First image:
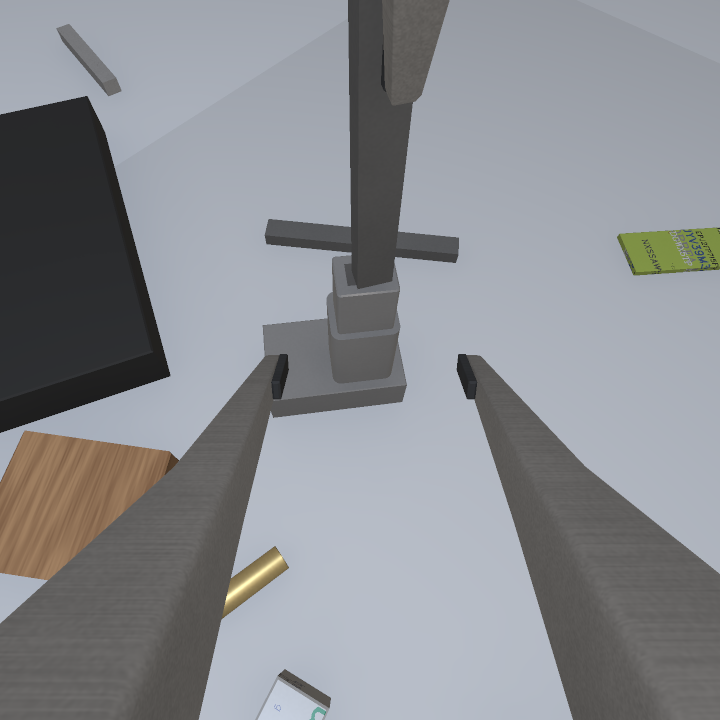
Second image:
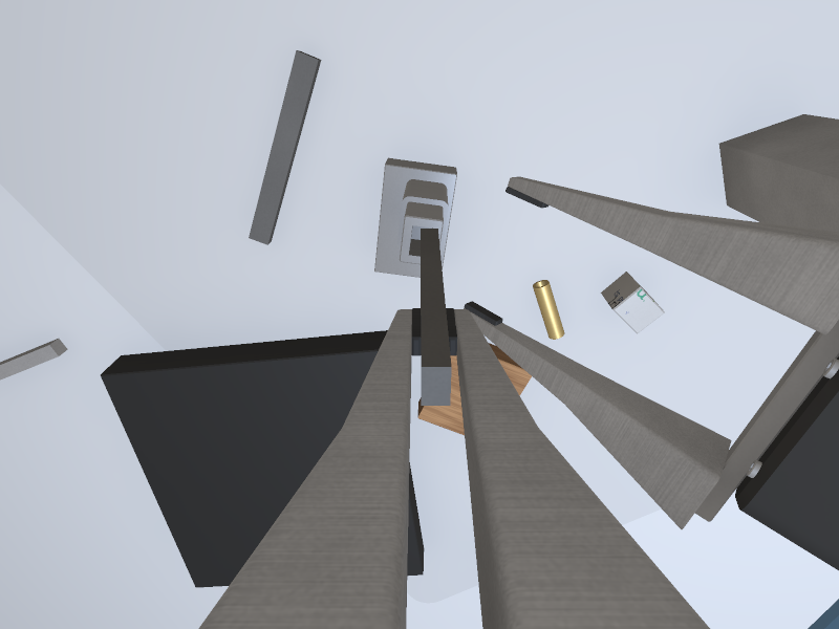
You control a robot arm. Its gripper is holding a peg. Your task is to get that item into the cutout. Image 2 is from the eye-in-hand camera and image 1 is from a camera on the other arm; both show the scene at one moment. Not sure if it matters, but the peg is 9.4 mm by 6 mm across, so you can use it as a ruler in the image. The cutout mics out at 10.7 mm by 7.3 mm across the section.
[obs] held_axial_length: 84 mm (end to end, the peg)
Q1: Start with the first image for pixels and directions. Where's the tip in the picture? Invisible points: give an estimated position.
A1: (371, 276)
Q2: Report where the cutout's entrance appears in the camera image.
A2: (365, 273)
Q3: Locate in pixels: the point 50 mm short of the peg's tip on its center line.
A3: (380, 109)
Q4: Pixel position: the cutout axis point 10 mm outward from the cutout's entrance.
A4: (367, 248)
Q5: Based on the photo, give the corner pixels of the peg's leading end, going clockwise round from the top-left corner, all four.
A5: (351, 270), (385, 263), (392, 281), (357, 289)
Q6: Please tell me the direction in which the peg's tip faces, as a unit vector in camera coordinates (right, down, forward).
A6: [-0.01, 0.42, 0.91]
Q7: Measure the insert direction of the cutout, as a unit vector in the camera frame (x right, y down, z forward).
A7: [-0.03, 0.46, 0.89]
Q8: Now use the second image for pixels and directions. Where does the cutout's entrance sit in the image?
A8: (421, 241)
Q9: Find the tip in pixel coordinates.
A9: (429, 241)
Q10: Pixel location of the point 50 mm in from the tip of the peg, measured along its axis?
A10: (432, 308)
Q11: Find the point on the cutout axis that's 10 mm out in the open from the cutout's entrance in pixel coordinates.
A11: (420, 251)
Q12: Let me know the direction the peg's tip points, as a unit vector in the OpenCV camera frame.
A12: [0.00, -0.47, 0.89]
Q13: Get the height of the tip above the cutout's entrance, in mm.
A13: 2.0 mm
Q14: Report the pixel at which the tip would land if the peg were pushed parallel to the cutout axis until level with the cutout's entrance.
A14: (429, 239)
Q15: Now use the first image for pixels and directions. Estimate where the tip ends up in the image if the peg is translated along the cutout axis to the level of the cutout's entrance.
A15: (371, 280)
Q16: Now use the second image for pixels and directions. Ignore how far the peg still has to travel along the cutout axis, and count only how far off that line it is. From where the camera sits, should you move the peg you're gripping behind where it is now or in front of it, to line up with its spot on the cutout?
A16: Behind
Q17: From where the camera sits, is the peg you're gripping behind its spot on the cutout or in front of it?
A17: In front
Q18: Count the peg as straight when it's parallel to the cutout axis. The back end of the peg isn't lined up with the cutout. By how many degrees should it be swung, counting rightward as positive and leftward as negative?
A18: -1.9°
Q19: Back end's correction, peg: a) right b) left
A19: b
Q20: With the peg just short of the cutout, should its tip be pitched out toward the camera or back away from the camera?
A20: Back away from the camera
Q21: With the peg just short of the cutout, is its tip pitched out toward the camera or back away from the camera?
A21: Out toward the camera
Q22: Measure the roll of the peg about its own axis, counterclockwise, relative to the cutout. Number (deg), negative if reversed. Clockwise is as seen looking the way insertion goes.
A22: 7.3
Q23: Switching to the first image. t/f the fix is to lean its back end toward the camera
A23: false
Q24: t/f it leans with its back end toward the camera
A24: true
